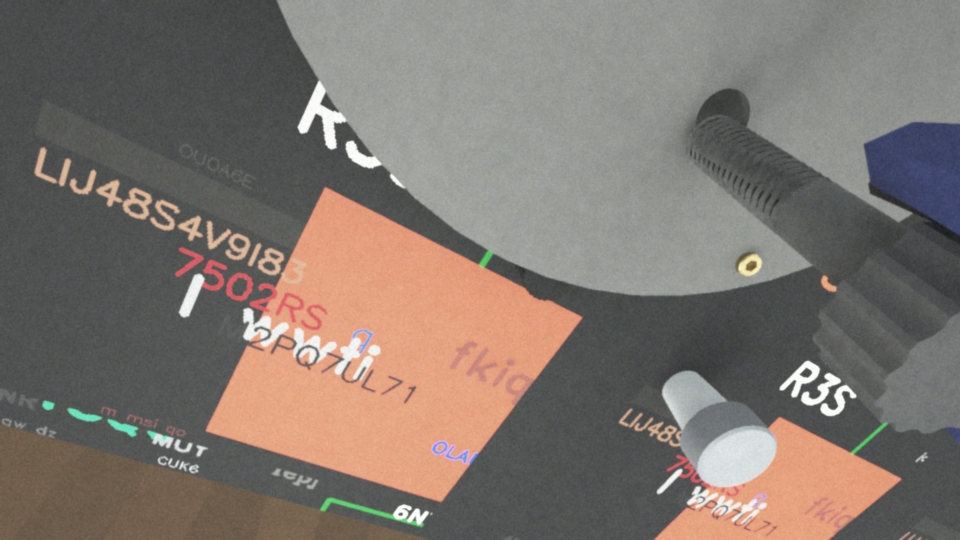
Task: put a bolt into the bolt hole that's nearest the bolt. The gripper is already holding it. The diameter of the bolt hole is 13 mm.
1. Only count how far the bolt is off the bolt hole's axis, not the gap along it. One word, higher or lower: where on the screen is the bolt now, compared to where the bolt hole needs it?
lower
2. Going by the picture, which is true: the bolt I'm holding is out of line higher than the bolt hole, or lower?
lower
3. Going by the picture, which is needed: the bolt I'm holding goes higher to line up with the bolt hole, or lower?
higher
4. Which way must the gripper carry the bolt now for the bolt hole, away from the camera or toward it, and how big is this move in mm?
Away from the camera, 2.2 mm.
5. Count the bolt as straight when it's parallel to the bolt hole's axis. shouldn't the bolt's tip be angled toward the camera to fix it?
no
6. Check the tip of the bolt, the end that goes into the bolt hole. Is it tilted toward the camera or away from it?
Toward the camera
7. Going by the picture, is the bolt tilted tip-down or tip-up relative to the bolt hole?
tip-up
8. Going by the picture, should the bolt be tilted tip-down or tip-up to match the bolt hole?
tip-down
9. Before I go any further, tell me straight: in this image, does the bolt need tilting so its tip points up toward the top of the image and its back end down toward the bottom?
No
